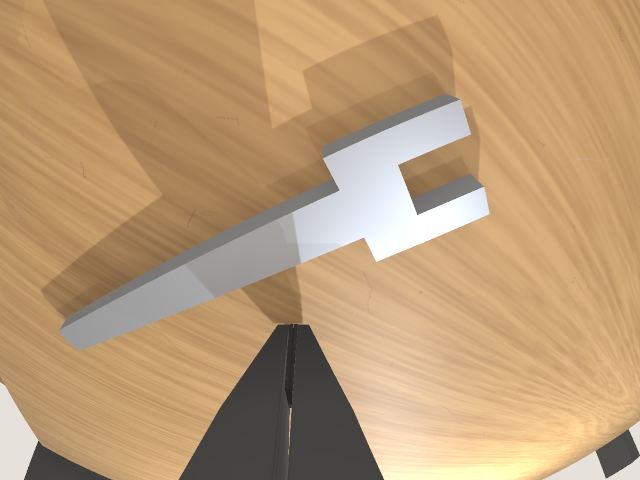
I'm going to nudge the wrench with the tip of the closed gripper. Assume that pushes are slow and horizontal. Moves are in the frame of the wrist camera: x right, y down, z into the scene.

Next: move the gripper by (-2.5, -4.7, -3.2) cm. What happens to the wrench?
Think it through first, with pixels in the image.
The push goes from (294, 335) to (200, 205).
In the image, it goes mostly up.
The center of mass is at (209, 269).
The push's line passes right of the center of mass.
Pushing up, right of the center of mass, turns it counterclockwise.
Answer: It slides, and turns counterclockwise by about 20° (seen from above).
